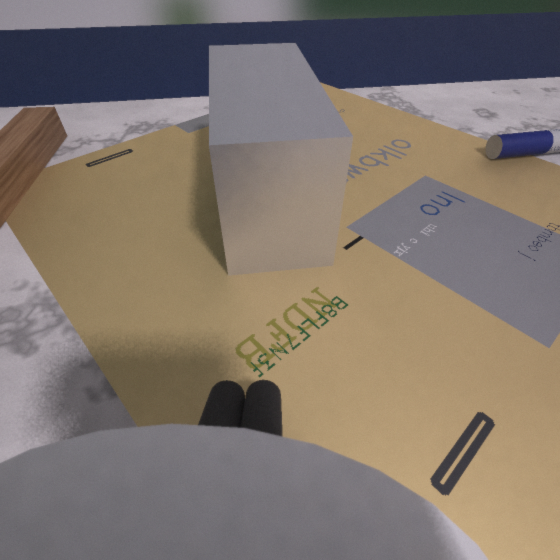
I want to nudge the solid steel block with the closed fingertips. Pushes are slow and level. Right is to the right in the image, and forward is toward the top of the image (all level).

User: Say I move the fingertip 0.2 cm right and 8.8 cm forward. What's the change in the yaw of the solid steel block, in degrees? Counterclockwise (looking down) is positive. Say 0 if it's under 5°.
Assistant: 0
